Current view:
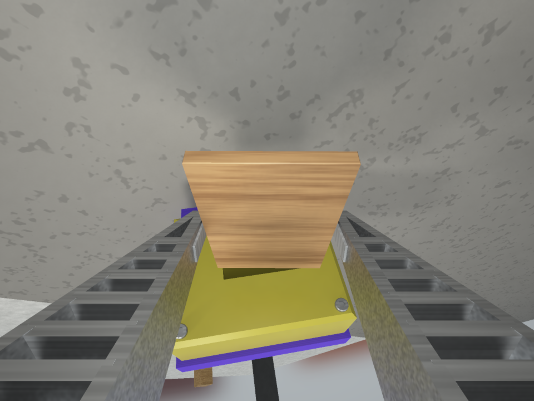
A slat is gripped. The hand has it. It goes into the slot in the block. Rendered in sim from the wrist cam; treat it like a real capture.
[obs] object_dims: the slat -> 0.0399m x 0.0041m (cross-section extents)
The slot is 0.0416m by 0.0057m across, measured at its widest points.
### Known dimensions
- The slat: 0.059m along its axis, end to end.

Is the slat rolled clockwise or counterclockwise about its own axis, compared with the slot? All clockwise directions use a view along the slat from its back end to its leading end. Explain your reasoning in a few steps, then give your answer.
Across its leading end, its midline runs from (218, 263) to (319, 263)
Matched to the slot, that would run from (218, 270) to (317, 256)
So it's rolled about 9° clockwise
=> Clockwise

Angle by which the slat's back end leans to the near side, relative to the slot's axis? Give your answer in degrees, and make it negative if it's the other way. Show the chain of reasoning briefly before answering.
Leading end at (268, 263)
50 mm back along its center line: (270, 182)
If it were straight, that would be at (270, 177)
The difference has a component of 4.7 px to the near side
At about 2.93 px/mm, that's 4.7 / 2.93 = 1.6 mm
Its back end leans asin(1.6 / 50) = 2° that way, so its leading end points to the far side
=> 2

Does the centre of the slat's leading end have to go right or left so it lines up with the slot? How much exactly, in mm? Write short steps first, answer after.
Leading end at (268, 263), slot at (268, 266)
Gap along the axis ≈ 17.0 mm
Pushed straight in, it lands at (268, 280)
Its miss has a component of 0.0 px left
Scale that way ≈ 2.22 px/mm
Offset = 0.0 / 2.22 = 0.0 mm
=> 0.0 mm

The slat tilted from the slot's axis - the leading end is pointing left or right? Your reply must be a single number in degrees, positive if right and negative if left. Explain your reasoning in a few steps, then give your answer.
Leading end at (268, 263)
50 mm back along its center line: (270, 182)
If it were straight, that would be at (270, 177)
The difference has a component of 0.3 px right
At about 3.93 px/mm, that's 0.3 / 3.93 = 0.1 mm
Its back end leans asin(0.1 / 50) = 0° that way
=> 0

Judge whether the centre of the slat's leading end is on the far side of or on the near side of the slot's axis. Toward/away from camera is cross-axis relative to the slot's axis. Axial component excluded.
Near side

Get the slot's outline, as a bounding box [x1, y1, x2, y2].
[222, 254, 314, 279]

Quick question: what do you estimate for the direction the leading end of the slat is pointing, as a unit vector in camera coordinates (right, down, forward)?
[0.00, 0.59, 0.81]

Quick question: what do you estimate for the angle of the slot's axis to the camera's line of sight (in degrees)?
25 degrees

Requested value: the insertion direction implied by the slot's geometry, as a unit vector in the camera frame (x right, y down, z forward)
[0.00, 0.61, 0.79]

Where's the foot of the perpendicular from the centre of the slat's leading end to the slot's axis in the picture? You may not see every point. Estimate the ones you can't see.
(269, 249)
